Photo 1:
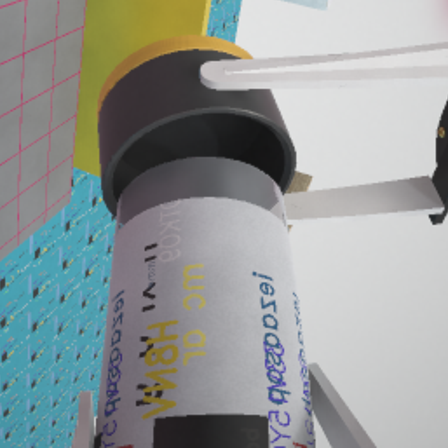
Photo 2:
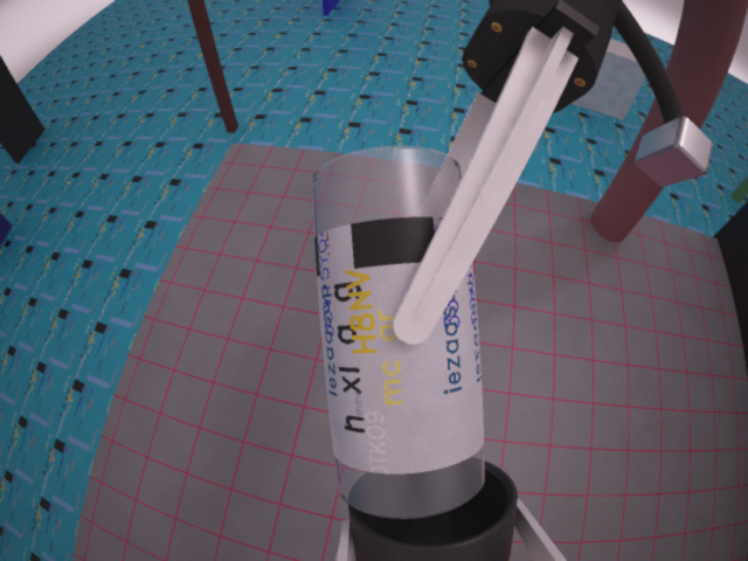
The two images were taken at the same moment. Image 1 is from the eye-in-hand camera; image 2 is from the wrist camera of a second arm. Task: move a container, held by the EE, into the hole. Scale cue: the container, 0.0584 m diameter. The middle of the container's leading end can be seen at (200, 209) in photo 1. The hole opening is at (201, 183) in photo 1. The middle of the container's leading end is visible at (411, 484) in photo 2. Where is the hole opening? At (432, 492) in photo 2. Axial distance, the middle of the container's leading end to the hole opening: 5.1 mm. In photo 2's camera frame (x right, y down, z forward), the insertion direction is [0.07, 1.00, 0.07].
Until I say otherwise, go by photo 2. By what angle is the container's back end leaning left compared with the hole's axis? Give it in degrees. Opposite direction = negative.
1
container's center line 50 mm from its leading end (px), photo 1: (203, 337)

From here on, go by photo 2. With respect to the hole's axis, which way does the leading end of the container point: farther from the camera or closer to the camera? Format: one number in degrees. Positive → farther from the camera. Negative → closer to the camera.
-8

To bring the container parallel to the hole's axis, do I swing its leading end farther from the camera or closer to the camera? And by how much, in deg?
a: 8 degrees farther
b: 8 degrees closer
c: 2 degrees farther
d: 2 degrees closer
a
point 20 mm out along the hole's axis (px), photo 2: (431, 451)
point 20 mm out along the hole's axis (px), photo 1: (211, 228)
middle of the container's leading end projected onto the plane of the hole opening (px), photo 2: (411, 494)
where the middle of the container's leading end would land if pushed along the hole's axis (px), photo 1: (198, 198)
